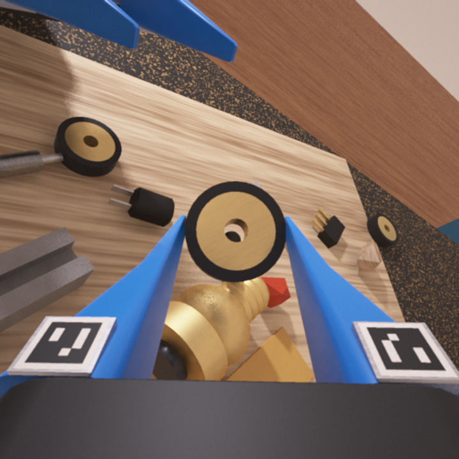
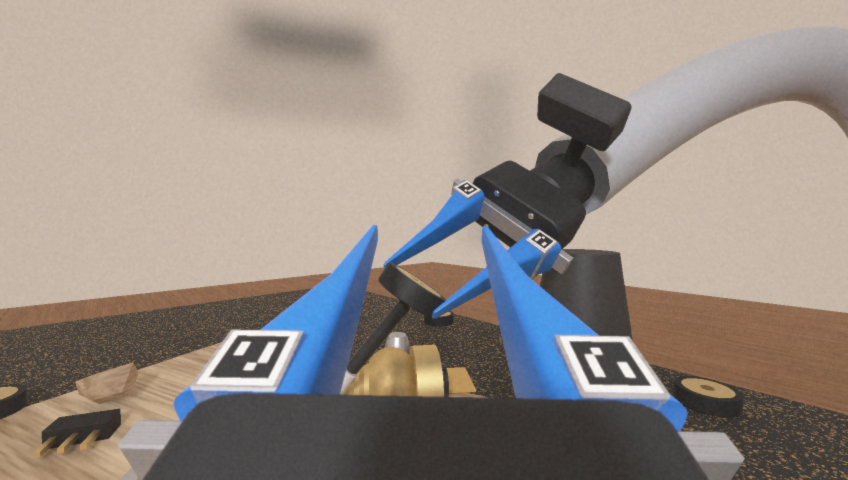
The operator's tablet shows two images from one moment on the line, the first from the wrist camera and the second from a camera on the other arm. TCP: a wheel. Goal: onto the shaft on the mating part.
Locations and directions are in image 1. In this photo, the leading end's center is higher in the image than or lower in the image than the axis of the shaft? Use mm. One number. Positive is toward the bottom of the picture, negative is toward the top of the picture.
-2.1
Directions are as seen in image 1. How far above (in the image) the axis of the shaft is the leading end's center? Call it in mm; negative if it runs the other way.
2.1
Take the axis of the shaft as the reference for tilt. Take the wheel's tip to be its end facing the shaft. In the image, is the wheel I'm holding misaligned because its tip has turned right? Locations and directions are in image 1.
No
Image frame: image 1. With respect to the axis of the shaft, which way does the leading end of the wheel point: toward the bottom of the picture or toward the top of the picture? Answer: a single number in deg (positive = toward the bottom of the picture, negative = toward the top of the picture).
-0.7
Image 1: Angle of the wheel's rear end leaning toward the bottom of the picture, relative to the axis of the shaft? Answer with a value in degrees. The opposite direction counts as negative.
0.7
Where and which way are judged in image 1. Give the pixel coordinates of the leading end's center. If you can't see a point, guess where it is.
(233, 235)
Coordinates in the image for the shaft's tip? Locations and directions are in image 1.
(231, 239)
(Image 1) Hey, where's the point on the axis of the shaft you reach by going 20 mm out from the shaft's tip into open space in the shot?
(231, 233)
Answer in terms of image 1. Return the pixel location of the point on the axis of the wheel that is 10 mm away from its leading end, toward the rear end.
(235, 231)
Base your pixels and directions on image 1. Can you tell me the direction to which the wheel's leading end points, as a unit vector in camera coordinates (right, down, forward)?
[-0.10, 0.17, 0.98]
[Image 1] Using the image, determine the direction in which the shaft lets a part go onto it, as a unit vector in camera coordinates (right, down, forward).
[0.01, 0.18, 0.98]
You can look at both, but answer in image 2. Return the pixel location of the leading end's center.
(406, 298)
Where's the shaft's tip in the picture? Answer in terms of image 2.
(406, 302)
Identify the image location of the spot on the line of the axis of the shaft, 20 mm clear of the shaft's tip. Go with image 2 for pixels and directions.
(424, 280)
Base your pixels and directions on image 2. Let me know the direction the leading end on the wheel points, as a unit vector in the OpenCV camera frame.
[-0.56, 0.83, -0.03]
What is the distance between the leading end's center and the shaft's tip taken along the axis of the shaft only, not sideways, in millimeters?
2.7
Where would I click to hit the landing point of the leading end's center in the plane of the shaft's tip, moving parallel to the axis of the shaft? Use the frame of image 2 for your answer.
(404, 301)
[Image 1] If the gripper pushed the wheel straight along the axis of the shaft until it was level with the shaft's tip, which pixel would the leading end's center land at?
(233, 235)
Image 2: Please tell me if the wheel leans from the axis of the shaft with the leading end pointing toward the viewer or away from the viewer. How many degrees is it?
3.1 deg toward
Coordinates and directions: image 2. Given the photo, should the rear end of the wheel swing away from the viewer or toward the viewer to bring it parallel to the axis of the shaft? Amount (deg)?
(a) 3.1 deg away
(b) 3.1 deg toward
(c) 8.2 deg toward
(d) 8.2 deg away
b
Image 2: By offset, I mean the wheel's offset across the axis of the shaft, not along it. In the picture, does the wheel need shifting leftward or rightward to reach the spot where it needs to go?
It needs shifting rightward.
